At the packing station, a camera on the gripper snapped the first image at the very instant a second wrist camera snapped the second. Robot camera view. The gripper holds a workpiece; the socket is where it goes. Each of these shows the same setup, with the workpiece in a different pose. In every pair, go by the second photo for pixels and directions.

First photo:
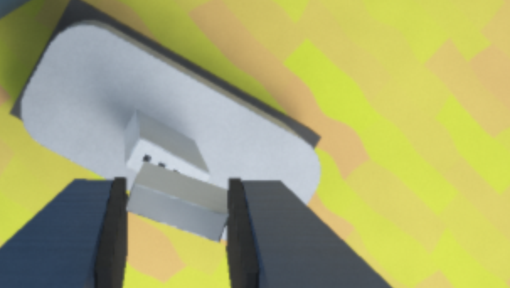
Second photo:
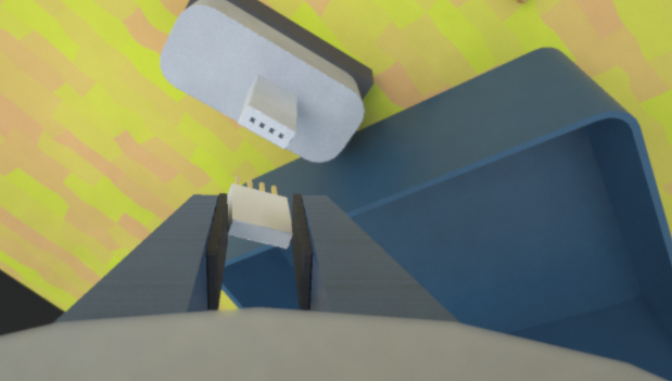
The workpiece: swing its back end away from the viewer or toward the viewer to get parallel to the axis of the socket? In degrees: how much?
0.6 degrees toward
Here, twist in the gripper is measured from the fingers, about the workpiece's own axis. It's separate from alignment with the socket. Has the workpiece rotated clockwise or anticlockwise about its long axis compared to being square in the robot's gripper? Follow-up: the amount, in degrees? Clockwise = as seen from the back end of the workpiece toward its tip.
18.4 degrees clockwise
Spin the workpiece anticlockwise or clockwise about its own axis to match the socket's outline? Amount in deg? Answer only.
10.5 degrees clockwise
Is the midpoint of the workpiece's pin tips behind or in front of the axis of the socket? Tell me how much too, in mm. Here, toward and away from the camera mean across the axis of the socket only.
5.4 mm behind

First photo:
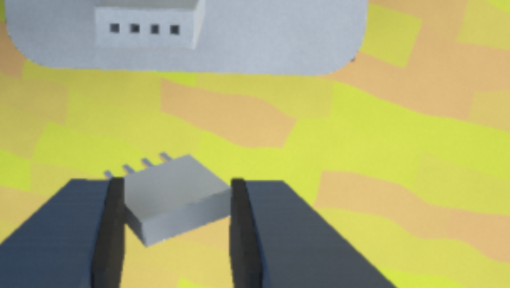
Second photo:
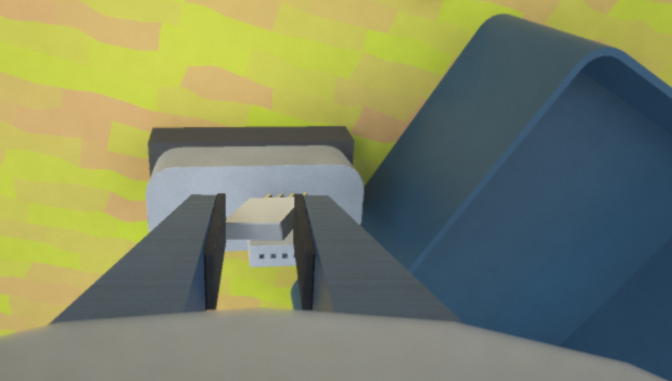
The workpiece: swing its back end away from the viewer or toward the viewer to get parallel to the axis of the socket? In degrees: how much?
7.6 degrees away
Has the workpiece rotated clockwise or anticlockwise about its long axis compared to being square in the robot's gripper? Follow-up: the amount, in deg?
11.0 degrees anticlockwise
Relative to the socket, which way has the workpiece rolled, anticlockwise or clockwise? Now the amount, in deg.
11.0 degrees anticlockwise
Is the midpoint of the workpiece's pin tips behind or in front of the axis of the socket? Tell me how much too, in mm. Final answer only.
21.6 mm in front

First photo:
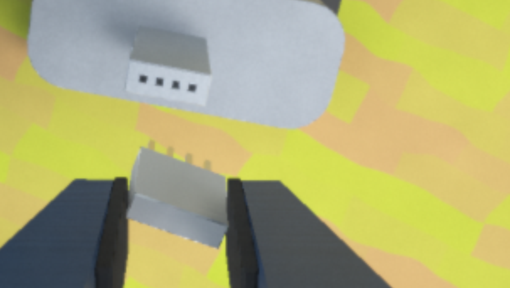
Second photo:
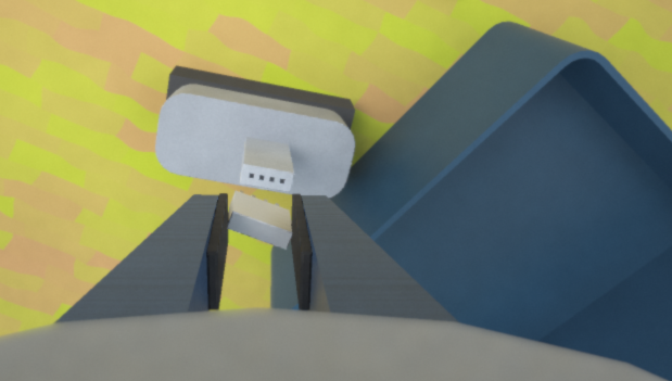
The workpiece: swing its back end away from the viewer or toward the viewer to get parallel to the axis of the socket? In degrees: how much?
4.2 degrees away
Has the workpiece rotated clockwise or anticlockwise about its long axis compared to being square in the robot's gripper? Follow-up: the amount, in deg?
20.9 degrees clockwise
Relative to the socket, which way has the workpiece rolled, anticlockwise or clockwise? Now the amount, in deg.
10.7 degrees clockwise
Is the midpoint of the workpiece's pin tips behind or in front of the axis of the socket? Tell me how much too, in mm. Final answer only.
4.5 mm in front

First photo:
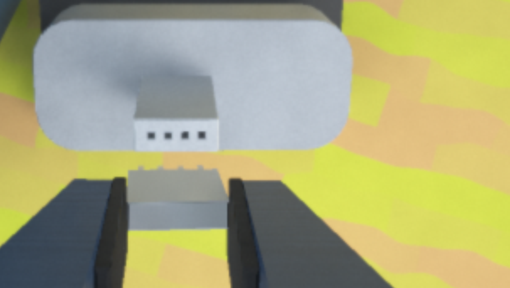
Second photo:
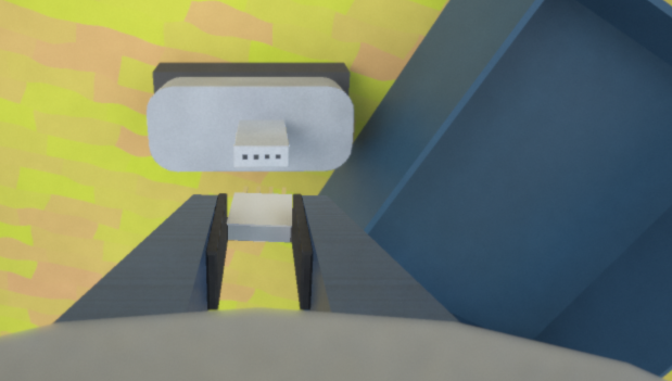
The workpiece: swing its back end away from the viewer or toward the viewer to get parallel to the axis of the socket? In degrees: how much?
4.3 degrees toward
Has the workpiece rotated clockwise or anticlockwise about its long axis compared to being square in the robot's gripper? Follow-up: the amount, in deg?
0.1 degrees anticlockwise
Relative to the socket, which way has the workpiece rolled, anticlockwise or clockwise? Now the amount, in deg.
0.7 degrees clockwise
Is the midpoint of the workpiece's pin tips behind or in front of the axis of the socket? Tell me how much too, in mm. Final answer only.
1.7 mm behind

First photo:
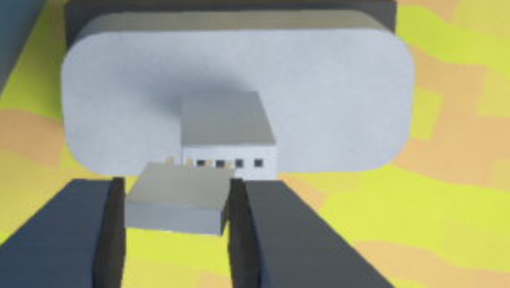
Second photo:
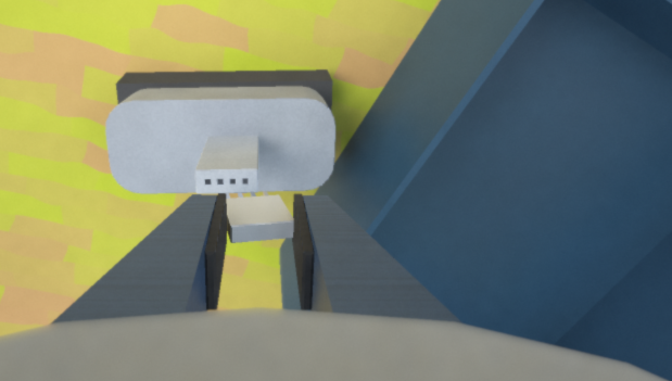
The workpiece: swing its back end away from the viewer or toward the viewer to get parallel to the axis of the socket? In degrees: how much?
1.8 degrees away
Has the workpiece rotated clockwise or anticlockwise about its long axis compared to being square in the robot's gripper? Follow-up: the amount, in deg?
0.0 degrees
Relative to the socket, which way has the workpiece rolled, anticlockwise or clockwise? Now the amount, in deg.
1.6 degrees clockwise
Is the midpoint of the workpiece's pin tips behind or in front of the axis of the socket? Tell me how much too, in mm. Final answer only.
1.2 mm behind
